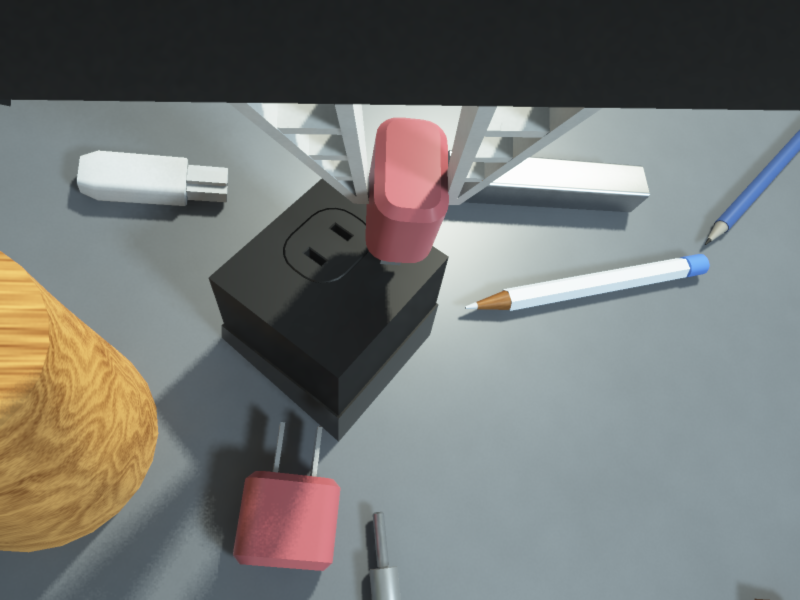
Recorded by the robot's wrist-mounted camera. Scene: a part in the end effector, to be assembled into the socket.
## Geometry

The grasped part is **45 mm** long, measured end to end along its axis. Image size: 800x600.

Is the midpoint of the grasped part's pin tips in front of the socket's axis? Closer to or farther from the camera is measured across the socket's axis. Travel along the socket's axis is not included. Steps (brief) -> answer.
Tip at (390, 244), socket at (328, 244)
Gap along the axis ≈ 3.8 mm
Pushed straight in, it lands at (389, 251)
Its miss has a component of 4.1 px toward the viewer
Scale that way ≈ 2.58 px/mm
Offset = 4.1 / 2.58 = 1.6 mm
=> yes
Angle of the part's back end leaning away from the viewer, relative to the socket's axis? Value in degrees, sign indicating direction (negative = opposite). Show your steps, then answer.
Tip at (390, 244)
30 mm back along its center line: (404, 195)
If it were straight, that would be at (398, 182)
The difference has a component of 11.0 px toward the viewer
At about 2.85 px/mm, that's 11.0 / 2.85 = 3.9 mm
Its back end leans asin(3.9 / 30) = 7° that way, so its tip points away from the viewer
=> -7
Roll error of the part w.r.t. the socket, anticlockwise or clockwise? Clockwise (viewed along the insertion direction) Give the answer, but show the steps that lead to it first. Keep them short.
Across its tip, its midline runs from (380, 244) to (400, 245)
Matched to the socket, that would run from (382, 238) to (398, 250)
So it's rolled about 38° anticlockwise
=> anticlockwise
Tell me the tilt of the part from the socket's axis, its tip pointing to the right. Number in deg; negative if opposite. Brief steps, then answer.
Tip at (390, 244)
30 mm back along its center line: (404, 195)
If it were straight, that would be at (398, 182)
The difference has a component of 6.5 px to the right
At about 3.64 px/mm, that's 6.5 / 3.64 = 1.8 mm
Its back end leans asin(1.8 / 30) = 3° that way, so its tip points to the left
=> -3
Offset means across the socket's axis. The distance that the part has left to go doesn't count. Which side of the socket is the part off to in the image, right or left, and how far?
Right, 19.7 mm
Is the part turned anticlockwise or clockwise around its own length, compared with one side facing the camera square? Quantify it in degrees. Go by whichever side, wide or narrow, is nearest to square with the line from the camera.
anticlockwise, 13 degrees
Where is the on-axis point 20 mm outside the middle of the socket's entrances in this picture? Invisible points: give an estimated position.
(327, 205)
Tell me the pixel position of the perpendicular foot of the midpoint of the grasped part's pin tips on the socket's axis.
(328, 237)
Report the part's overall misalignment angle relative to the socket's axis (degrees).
8 degrees
